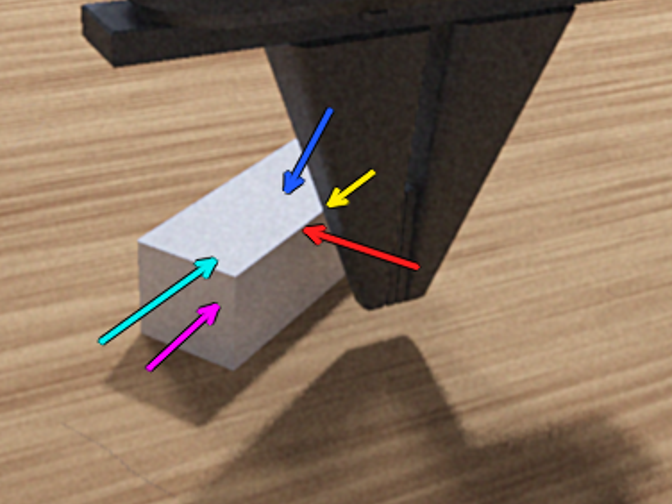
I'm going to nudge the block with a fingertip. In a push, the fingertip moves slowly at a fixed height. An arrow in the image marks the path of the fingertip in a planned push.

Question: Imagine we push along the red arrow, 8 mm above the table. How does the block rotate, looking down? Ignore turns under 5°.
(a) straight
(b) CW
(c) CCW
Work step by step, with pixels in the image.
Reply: The push goes from (416, 266) to (307, 230).
In the image, it goes mostly left.
The center of mass is at (269, 243). Projected to the push's height, it's at (269, 256).
The push's line passes above the center of mass.
Pushing left, above the center of mass, turns it counterclockwise.
Answer: c
